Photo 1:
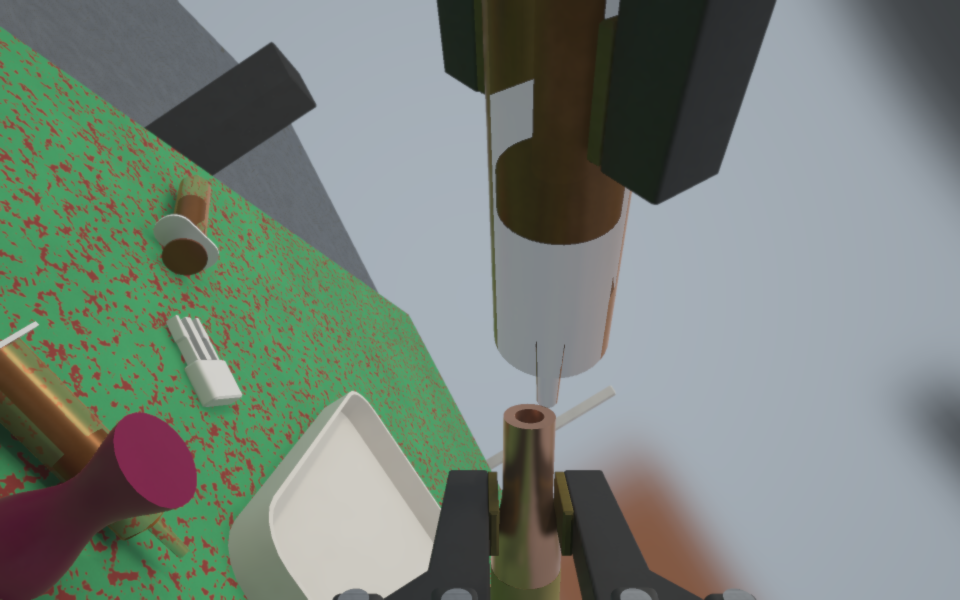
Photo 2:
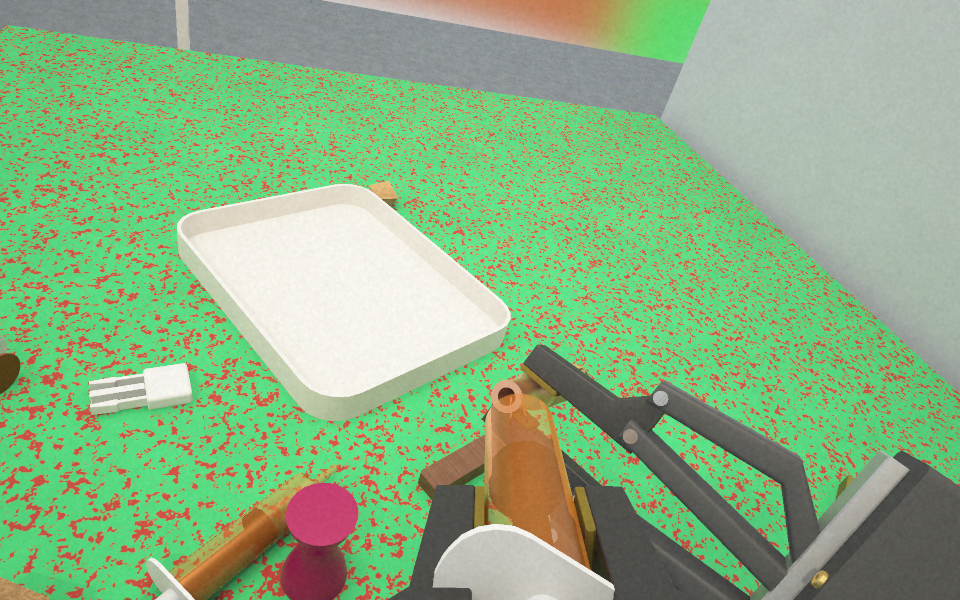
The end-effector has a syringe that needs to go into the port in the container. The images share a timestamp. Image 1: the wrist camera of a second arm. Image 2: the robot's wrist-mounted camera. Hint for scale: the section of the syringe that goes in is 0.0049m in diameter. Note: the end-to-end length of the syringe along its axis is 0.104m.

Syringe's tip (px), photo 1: (547, 399)
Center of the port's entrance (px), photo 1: (529, 416)
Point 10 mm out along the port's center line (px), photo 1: (530, 368)
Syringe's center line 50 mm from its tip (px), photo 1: (560, 168)
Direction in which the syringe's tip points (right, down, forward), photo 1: [0.04, 0.71, 0.70]
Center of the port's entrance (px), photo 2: (506, 396)
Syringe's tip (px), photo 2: (516, 399)
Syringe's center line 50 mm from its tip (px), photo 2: (526, 487)
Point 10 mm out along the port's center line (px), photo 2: (495, 399)
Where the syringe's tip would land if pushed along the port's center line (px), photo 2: (521, 398)
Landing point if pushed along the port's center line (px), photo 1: (546, 426)
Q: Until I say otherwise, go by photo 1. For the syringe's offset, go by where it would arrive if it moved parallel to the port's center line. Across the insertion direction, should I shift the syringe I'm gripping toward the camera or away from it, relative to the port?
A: I should shift it away from the camera.
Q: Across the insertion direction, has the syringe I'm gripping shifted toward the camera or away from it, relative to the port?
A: It has shifted toward the camera.
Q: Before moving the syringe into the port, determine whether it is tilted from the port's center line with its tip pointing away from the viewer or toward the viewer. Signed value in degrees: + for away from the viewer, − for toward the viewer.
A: 27
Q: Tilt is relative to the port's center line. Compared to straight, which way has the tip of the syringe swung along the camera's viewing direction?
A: Away from the camera
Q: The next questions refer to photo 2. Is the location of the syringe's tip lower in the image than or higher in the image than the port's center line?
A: Lower
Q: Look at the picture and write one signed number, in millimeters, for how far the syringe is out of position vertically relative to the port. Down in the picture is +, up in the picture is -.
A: +1.6 mm
